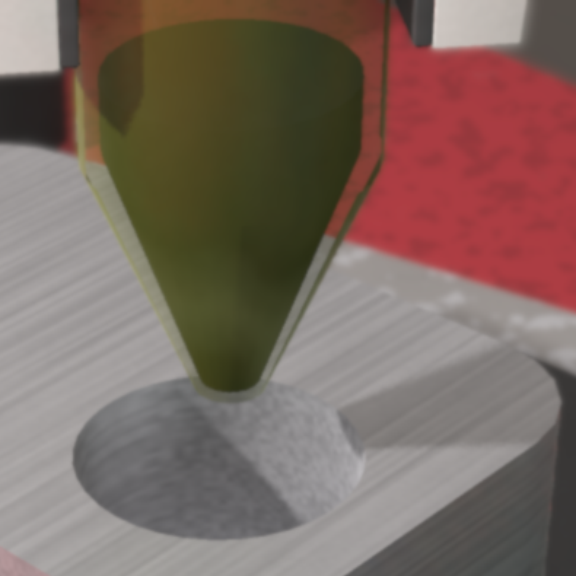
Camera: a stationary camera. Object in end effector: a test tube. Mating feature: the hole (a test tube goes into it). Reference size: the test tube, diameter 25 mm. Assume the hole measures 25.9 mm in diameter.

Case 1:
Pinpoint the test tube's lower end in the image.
x=230, y=383

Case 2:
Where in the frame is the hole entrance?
x=218, y=453

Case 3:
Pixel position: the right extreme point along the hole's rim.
x=365, y=453

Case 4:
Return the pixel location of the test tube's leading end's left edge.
x=194, y=384

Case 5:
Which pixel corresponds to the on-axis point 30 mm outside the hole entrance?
x=217, y=148

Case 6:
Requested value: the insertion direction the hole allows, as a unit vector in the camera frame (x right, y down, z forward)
[0.05, 0.83, 0.55]

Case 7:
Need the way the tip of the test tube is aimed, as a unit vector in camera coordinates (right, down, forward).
[0.05, 0.83, 0.55]

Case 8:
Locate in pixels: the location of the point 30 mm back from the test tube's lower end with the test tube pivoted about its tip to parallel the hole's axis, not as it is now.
x=230, y=66

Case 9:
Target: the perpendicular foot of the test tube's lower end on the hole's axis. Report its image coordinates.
x=217, y=385

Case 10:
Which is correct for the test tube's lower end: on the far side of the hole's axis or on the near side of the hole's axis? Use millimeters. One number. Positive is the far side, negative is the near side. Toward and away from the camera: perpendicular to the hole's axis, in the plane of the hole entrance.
0.3

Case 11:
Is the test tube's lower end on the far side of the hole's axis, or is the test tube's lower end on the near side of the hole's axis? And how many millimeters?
Far side, 0.3 mm

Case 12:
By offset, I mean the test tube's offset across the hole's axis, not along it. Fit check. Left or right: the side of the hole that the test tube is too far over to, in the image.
Right
